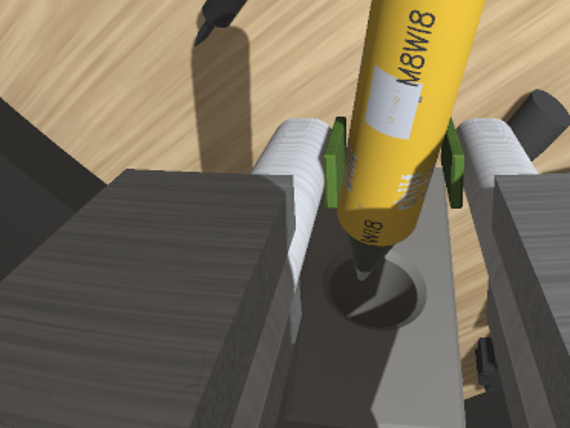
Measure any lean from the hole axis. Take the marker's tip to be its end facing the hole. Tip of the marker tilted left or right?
Right
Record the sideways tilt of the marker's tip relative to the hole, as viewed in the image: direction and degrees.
Right, 2°
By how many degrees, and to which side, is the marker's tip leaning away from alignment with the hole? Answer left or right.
2 degrees, right
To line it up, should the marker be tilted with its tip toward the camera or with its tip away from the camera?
Tilt it 6° with its tip toward the camera.
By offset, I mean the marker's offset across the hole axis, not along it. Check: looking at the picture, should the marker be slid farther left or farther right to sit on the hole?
Farther right
